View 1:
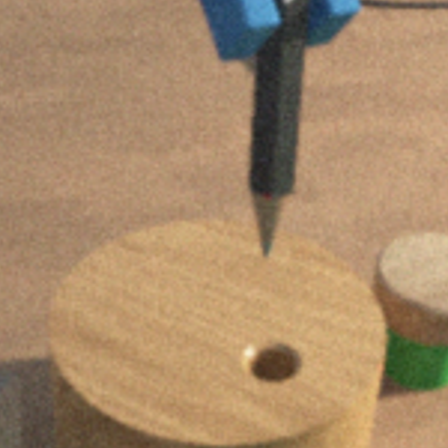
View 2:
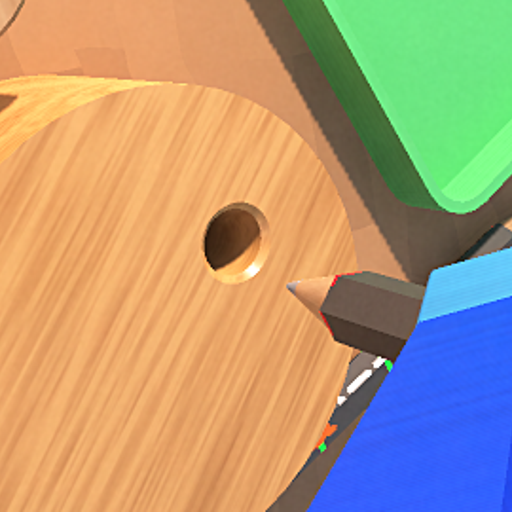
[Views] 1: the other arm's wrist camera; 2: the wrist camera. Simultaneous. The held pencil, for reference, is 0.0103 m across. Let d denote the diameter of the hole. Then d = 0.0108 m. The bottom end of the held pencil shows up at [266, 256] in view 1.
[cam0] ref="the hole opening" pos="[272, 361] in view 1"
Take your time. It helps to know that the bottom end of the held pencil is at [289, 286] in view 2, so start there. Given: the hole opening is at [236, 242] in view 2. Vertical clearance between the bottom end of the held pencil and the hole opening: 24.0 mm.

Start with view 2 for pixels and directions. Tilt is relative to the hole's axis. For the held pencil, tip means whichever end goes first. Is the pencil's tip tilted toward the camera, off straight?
No.
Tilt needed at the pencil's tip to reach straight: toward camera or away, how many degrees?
Toward, 4°
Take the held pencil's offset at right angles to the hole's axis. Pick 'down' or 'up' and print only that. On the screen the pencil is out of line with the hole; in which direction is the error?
down
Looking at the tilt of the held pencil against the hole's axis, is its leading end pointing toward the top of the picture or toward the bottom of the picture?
Up
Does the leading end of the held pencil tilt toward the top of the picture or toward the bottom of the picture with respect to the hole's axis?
Up
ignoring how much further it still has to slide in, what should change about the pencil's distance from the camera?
make it farther
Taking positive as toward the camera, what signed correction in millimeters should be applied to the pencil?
-5.0 mm
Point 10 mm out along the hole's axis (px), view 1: [275, 327]
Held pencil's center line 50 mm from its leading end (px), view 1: [281, 29]
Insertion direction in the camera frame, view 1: [-0.07, 0.76, 0.64]
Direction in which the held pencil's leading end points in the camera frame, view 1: [-0.06, 0.81, 0.58]
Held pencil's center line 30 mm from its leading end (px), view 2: [405, 322]
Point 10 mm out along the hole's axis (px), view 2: [271, 250]
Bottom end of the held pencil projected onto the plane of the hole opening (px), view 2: [203, 264]
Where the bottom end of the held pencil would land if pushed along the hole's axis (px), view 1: [258, 342]
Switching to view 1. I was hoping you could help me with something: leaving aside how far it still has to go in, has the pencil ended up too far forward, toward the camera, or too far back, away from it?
back
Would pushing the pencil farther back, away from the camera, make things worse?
Yes
